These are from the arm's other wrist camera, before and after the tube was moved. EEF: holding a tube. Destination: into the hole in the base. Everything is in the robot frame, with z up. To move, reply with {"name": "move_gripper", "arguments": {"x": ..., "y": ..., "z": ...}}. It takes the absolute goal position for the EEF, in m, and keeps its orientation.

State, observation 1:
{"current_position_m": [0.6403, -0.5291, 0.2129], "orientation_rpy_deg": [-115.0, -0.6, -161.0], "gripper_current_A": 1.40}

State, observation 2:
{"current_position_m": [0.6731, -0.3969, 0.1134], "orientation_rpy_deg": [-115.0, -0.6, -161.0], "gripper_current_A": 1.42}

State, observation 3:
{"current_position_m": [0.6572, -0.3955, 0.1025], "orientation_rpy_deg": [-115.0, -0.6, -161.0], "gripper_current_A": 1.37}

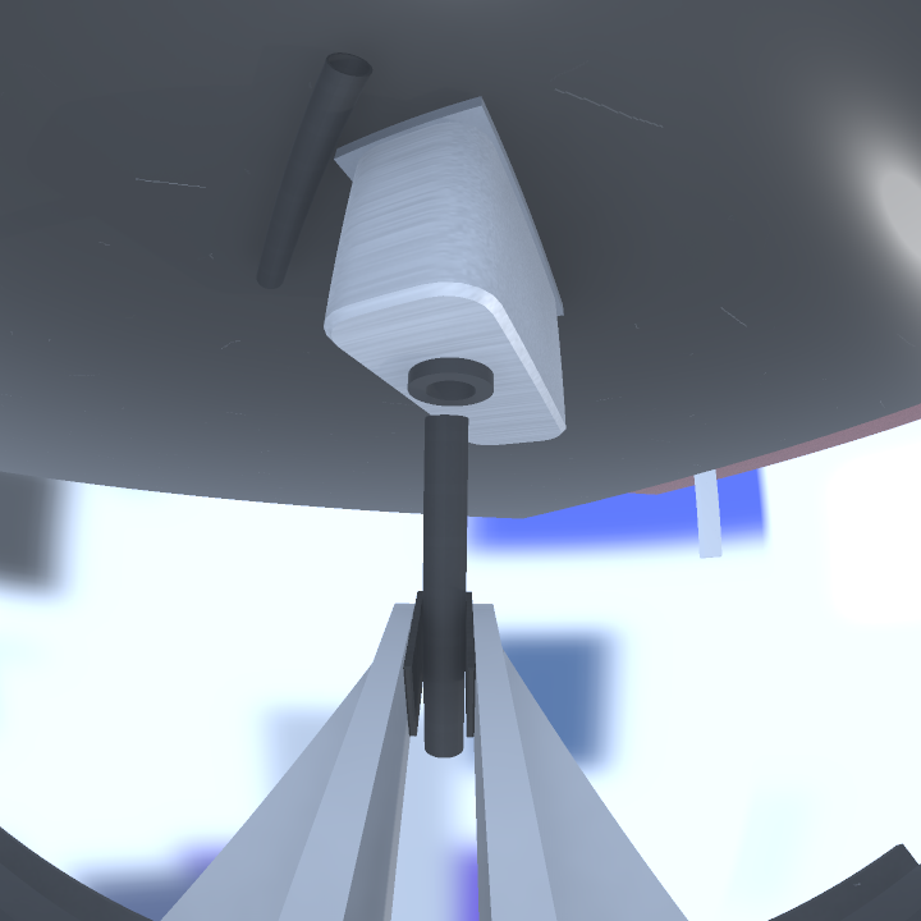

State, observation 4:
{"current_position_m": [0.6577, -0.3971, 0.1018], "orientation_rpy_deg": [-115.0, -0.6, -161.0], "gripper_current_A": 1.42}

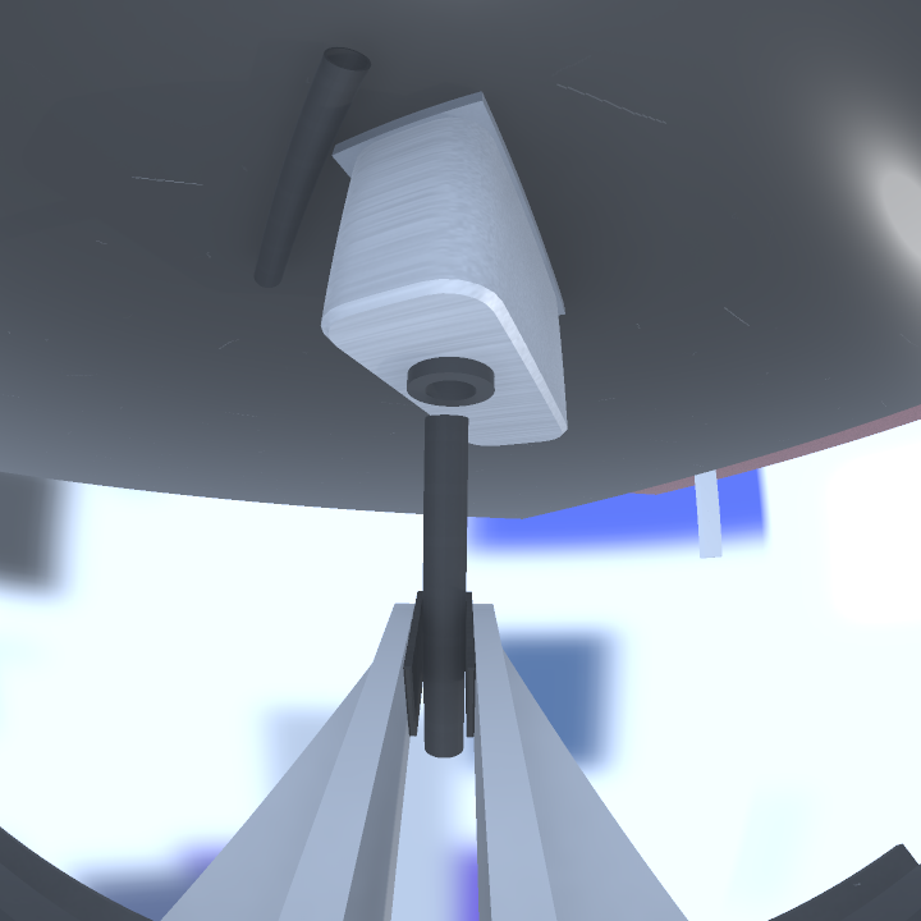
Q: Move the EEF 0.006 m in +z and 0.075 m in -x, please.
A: {"name": "move_gripper", "arguments": {"x": 0.5827, "y": -0.3971, "z": 0.1078}}
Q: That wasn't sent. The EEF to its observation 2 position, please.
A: {"name": "move_gripper", "arguments": {"x": 0.6731, "y": -0.3969, "z": 0.1134}}
